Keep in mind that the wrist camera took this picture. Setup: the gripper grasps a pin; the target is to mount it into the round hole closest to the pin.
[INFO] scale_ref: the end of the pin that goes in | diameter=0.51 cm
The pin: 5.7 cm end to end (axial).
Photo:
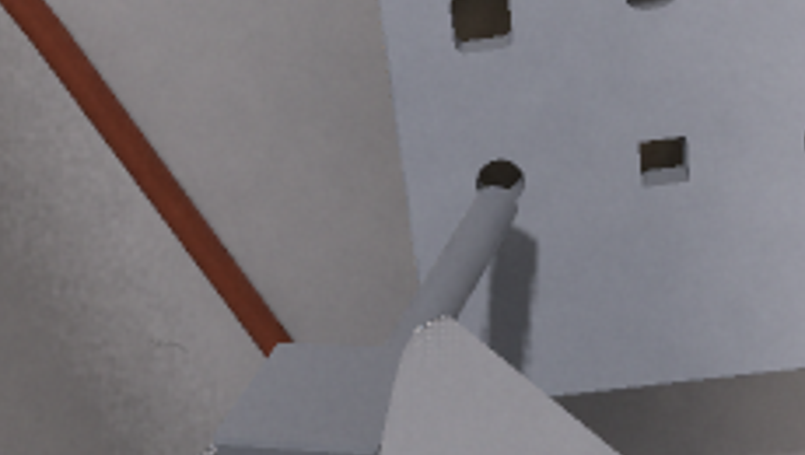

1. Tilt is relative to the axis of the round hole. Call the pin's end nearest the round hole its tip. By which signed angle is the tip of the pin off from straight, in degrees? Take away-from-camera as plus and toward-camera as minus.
-12°
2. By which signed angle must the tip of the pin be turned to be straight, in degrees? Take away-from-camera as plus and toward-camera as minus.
+12°
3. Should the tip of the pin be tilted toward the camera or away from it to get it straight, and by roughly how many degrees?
Away from the camera, 12°
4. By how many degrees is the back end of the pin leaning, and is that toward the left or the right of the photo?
18°, toward the left.
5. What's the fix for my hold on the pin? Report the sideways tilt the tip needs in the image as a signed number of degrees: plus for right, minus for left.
-18°
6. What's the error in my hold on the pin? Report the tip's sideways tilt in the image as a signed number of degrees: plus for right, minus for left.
18°
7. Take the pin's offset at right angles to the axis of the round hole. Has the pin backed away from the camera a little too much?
No
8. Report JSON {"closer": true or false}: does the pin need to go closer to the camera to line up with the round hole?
{"closer": false}
